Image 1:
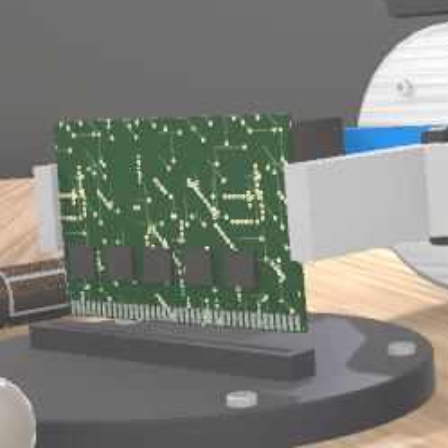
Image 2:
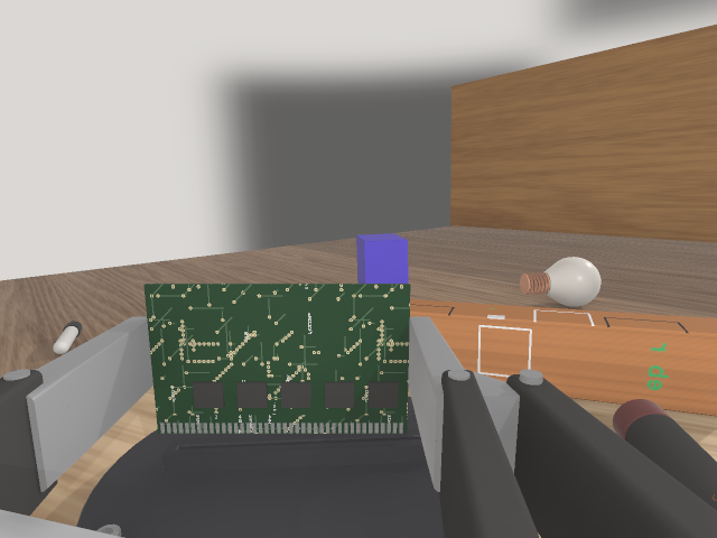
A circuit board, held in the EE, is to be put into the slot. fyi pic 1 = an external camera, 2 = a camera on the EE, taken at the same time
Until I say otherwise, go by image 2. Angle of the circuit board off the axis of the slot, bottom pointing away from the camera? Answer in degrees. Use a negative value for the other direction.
0.9

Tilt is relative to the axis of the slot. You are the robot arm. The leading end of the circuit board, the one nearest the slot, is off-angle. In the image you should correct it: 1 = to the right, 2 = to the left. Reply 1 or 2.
1

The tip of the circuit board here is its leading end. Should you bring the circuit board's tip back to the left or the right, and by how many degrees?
The right, 1.5°

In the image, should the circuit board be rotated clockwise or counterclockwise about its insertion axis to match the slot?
counterclockwise
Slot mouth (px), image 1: [163, 336]
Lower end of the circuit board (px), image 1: [181, 323]
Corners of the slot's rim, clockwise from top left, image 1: [52, 324], [57, 322], [287, 349], [282, 351]
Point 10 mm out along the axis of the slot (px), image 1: [160, 295]
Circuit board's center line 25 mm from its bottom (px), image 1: [172, 221]
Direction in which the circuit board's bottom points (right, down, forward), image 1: [0.08, 1.00, -0.01]
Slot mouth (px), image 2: [302, 442]
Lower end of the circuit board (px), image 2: [283, 433]
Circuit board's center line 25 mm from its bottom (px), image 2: [280, 361]
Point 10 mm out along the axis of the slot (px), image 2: [300, 414]
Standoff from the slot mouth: 3.7 mm
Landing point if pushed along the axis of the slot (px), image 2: [283, 443]
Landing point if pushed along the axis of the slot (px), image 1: [182, 338]

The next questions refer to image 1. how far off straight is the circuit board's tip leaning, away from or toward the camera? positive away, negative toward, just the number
-1.6°

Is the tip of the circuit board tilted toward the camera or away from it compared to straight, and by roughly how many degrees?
Toward the camera, 1.6°

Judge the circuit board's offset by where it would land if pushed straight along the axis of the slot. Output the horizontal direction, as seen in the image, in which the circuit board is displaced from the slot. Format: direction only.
right

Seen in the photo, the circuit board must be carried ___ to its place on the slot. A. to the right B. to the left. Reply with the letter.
B
